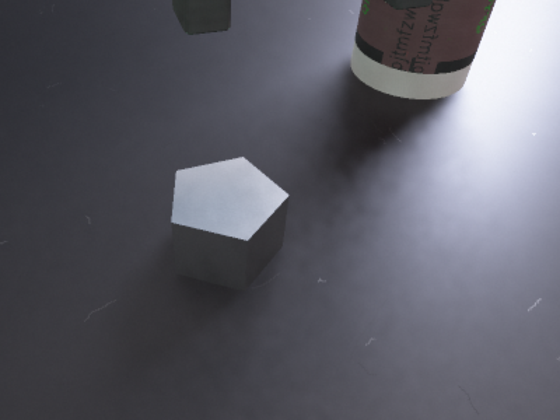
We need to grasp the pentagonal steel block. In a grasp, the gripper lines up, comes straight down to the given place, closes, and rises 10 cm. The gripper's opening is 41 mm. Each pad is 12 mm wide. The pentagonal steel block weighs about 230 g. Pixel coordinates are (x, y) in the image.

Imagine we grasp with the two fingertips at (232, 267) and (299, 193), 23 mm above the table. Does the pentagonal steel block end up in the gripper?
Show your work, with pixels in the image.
Way in: clear.
The fingers overlap it by 4 mm from their tips.
Width at the pads: 28 mm
Once gripped, the pads press on it about 20° from head-on.
Weight: about 230 g
Center of mass: (225, 222), 16 mm horizontally from the middle of where it's gripped
The pads can hold that.
Answer: Yes.
